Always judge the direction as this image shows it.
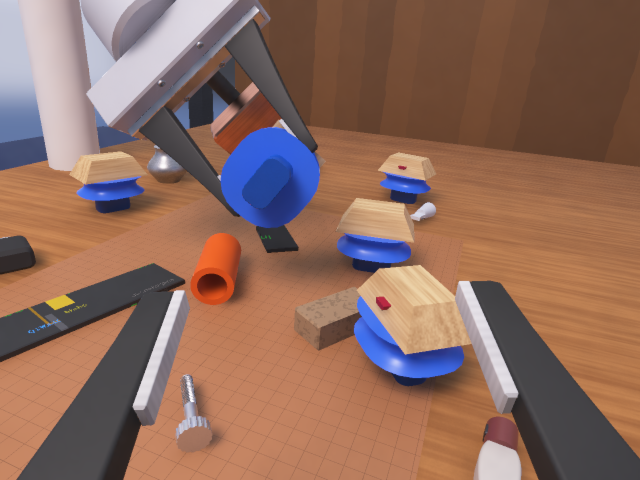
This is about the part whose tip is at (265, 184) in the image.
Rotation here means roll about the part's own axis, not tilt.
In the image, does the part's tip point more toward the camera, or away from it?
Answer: toward

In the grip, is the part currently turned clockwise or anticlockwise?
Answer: anticlockwise

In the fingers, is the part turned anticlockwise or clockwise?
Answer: anticlockwise
